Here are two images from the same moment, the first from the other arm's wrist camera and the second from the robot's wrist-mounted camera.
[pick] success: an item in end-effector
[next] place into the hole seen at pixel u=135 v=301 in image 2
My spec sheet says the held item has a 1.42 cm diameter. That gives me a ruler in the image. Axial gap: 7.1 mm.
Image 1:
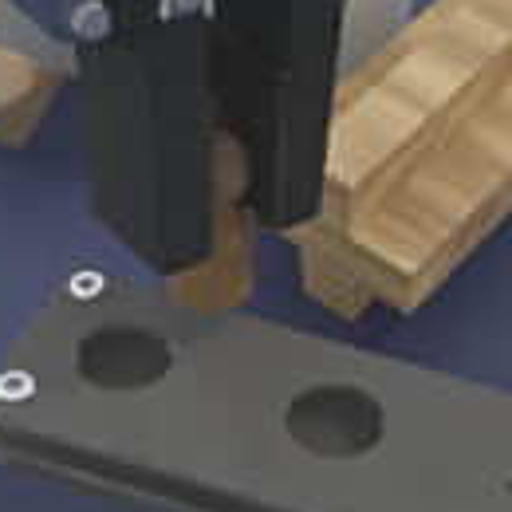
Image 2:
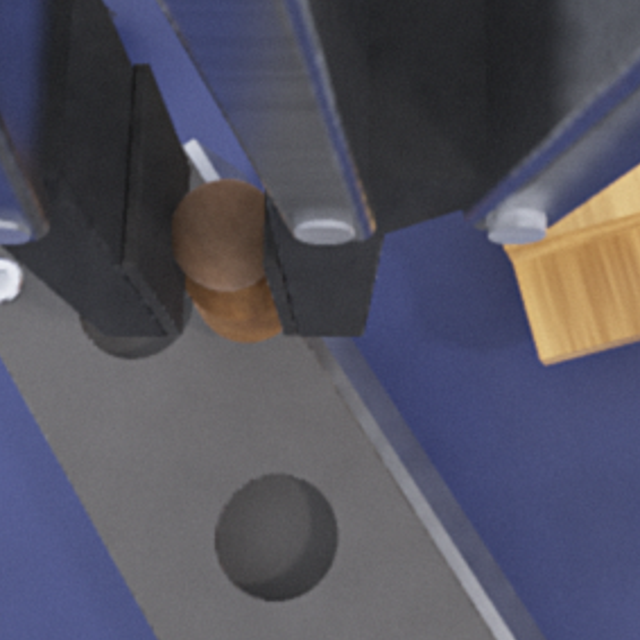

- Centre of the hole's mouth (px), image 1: (124, 355)
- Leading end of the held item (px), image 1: (210, 286)
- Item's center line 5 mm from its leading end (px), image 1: (210, 263)
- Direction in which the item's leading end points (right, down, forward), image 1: [-0.08, 0.76, 0.65]
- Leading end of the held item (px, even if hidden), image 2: (249, 291)
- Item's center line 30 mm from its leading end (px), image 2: (220, 219)
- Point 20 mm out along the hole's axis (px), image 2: (96, 268)
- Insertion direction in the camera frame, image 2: [0.05, 0.26, 0.96]
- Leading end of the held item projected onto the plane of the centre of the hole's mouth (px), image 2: (257, 302)
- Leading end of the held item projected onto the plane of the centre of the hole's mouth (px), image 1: (210, 316)

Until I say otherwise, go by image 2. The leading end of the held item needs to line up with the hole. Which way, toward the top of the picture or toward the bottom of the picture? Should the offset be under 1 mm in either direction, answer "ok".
ok

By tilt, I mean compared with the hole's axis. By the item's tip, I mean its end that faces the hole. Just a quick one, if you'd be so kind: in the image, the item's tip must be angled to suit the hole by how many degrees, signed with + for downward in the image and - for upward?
-3.0°

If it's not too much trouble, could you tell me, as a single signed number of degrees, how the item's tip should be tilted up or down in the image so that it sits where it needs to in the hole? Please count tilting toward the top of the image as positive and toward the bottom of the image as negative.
+3.0°

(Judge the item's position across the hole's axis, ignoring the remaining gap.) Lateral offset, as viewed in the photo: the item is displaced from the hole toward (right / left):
Right

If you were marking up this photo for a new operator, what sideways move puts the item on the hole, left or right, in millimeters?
Left, 17 mm

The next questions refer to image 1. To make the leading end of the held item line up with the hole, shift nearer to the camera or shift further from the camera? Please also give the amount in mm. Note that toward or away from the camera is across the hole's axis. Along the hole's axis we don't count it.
Nearer, 9 mm

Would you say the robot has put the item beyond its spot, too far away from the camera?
Yes

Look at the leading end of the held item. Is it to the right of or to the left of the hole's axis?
Right
